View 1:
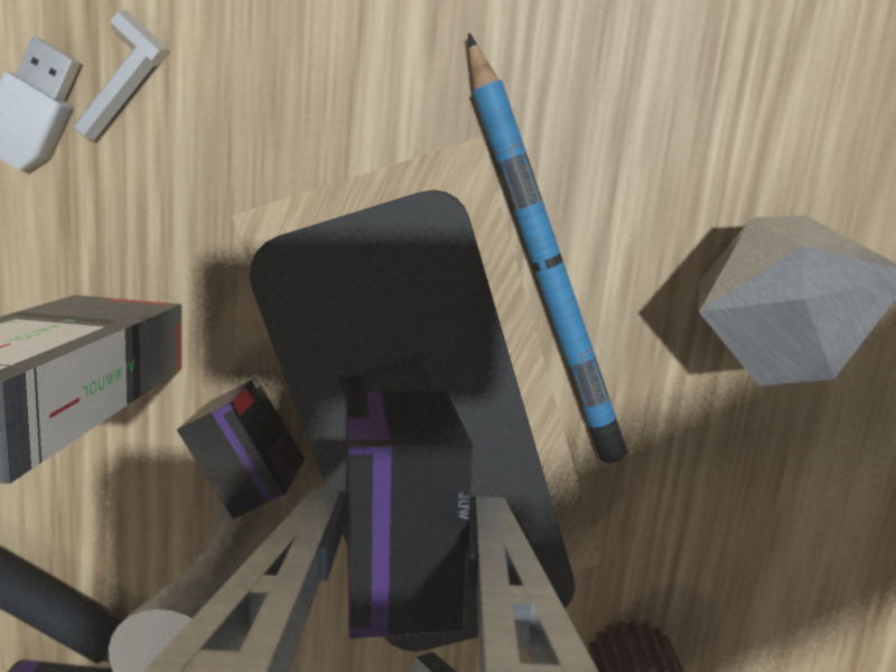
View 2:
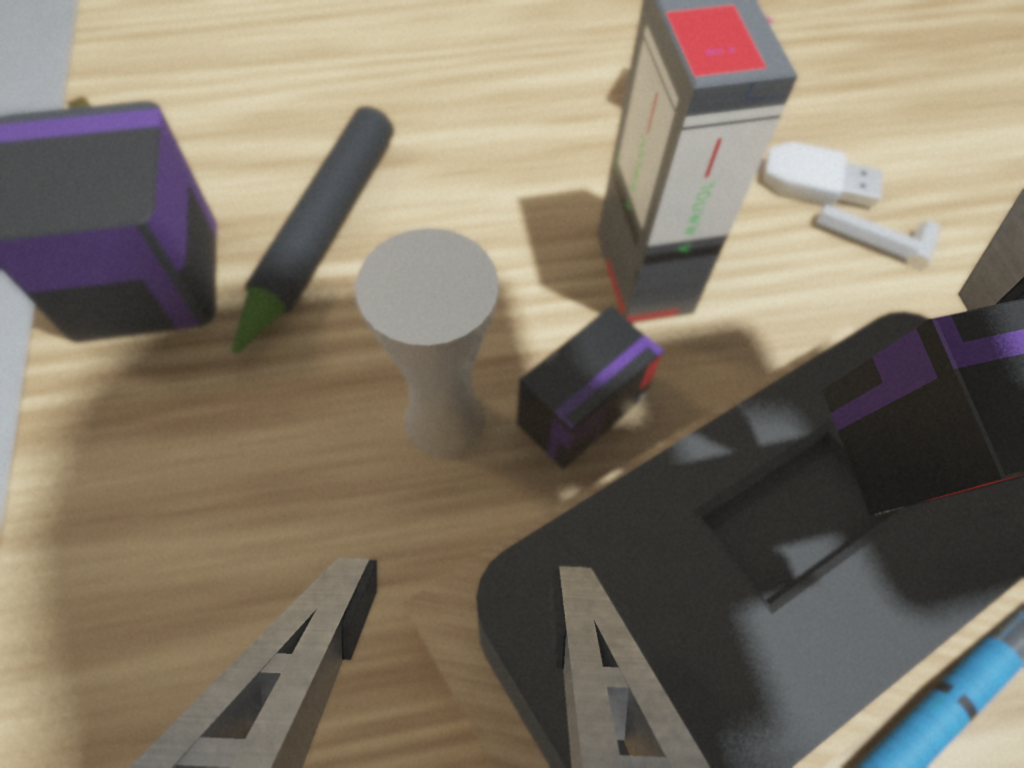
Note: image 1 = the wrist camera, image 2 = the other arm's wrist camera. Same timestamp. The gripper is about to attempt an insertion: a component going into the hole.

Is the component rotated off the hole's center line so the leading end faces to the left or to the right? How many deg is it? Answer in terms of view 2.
2° left

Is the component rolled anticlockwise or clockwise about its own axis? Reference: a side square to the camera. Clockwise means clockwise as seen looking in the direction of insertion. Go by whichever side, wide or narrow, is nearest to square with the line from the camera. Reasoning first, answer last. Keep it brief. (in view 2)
Across its leading end, its midline runs from [921, 368] to [973, 490]
Square to the camera, that would run from [914, 371] to [981, 487]
So it's rolled about 8° clockwise
Final answer: clockwise

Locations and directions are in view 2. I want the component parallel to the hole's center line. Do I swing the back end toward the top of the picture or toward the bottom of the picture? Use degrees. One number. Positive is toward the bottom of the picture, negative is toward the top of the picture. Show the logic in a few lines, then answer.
Leading end at [947, 428]
10 mm back along its center line: [997, 407]
If it were straight, that would be at [991, 394]
The difference has a component of 12.9 px toward the bottom of the picture
At about 7.67 px/mm, that's 12.9 / 7.67 = 1.7 mm
Its back end leans asin(1.7 / 10) = 10° that way, so its leading end points toward the top of the picture
Final answer: -10

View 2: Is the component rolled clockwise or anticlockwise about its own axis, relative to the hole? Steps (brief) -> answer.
Across its leading end, its midline runs from [921, 368] to [973, 490]
Matched to the hole, that would run from [904, 375] to [991, 482]
So it's rolled about 19° clockwise
Final answer: clockwise

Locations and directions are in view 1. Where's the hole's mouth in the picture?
[402, 431]

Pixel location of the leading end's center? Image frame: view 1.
[395, 470]

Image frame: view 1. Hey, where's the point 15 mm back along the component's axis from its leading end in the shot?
[403, 510]

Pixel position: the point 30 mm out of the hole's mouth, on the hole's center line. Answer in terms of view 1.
[389, 488]

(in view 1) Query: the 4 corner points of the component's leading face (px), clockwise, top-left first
[347, 391], [445, 389], [440, 543], [347, 548]

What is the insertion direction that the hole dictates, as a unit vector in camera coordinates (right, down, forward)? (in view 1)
[0.02, -0.23, 0.97]

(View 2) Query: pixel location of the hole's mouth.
[803, 510]

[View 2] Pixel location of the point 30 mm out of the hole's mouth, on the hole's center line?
[882, 442]

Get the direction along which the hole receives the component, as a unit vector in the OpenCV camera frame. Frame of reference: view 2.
[-0.02, 0.47, 0.88]

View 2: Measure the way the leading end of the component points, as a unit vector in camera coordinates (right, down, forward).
[-0.06, 0.31, 0.95]

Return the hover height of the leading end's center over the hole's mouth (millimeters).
35.2

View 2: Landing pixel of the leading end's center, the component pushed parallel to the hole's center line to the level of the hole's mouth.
[839, 510]

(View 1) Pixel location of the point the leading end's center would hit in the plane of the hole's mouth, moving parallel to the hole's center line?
[409, 406]
